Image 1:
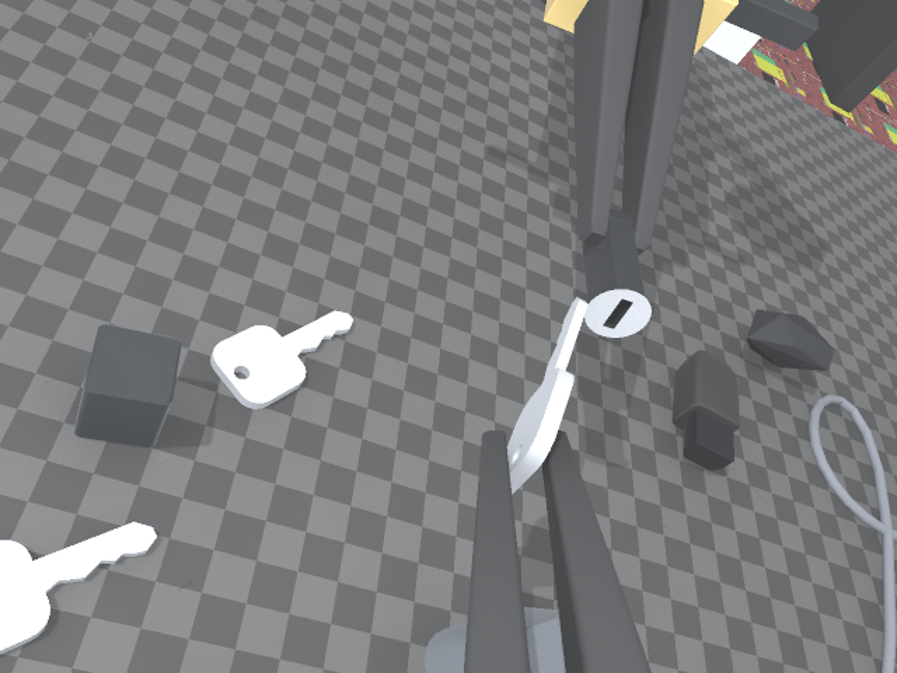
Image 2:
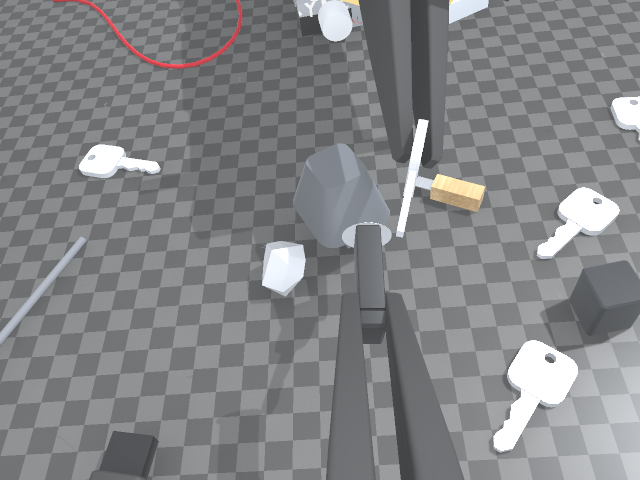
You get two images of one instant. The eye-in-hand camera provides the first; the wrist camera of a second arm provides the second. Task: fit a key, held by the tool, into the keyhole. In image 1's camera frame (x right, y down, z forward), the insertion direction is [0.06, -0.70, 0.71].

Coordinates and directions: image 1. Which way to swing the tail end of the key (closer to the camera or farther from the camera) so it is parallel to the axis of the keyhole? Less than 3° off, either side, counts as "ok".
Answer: ok
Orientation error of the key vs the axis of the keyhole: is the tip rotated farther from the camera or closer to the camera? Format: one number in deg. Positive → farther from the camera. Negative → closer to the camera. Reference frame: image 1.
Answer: -1
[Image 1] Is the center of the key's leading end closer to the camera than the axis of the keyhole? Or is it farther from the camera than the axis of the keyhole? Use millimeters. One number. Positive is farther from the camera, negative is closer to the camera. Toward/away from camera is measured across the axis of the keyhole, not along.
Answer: -5.1
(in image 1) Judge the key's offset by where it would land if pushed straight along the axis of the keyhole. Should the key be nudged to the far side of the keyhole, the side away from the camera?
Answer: Yes
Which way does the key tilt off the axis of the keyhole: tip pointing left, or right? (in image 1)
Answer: Right
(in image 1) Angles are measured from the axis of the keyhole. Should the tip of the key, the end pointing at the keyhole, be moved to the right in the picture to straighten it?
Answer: No
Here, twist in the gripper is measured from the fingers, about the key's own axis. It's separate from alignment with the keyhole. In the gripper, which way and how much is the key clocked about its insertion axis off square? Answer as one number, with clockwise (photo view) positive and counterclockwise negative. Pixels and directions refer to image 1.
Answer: 19°
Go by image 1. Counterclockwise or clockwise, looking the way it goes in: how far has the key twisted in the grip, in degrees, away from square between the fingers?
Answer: clockwise, 19 degrees
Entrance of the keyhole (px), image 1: (617, 314)
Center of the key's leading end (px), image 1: (578, 302)
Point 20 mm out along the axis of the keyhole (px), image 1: (628, 386)
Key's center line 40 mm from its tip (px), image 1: (522, 463)
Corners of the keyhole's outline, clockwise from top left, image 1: (621, 298), (633, 302), (613, 329), (602, 325)
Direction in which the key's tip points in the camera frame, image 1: [0.34, -0.72, 0.61]
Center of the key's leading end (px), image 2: (399, 234)
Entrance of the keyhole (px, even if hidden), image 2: (366, 236)
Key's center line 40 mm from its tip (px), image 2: (418, 144)
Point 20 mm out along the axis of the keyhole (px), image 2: (363, 178)
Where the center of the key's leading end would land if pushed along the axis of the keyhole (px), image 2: (400, 235)
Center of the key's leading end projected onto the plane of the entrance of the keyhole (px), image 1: (578, 300)
